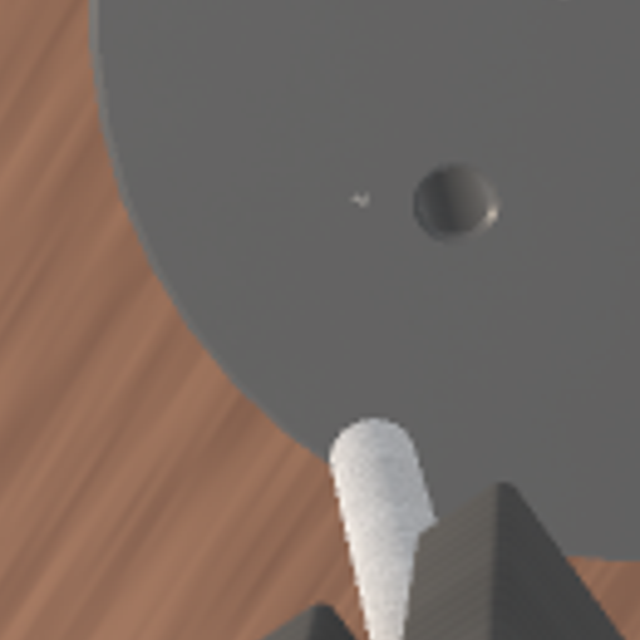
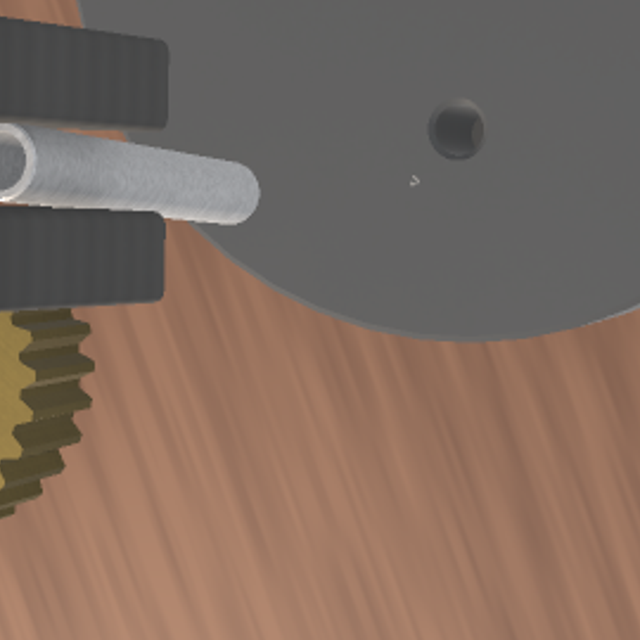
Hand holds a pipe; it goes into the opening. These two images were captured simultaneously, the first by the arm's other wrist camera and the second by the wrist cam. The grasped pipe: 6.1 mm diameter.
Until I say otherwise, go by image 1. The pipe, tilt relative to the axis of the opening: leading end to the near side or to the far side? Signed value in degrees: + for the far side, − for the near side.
+1
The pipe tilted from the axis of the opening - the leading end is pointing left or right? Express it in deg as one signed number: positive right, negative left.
-2
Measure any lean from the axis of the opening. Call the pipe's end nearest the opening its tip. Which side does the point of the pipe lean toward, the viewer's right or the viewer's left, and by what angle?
The viewer's left, 2°
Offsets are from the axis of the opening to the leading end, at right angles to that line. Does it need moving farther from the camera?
Yes.
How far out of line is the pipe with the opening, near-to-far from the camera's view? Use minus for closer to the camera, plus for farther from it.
-3 mm
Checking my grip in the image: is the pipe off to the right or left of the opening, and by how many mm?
Left, 11 mm
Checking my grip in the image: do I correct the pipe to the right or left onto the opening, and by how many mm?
Right, 11 mm
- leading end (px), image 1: [373, 458]
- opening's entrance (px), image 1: [456, 203]
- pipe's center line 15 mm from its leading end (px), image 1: [395, 544]
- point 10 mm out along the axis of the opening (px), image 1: [466, 241]
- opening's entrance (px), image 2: [457, 129]
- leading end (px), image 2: [229, 193]
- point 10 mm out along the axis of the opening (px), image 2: [435, 126]
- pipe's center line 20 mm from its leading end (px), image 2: [142, 180]
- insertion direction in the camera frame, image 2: [0.22, -0.09, 0.97]
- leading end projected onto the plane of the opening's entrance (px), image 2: [403, 196]
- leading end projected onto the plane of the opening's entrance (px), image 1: [334, 199]
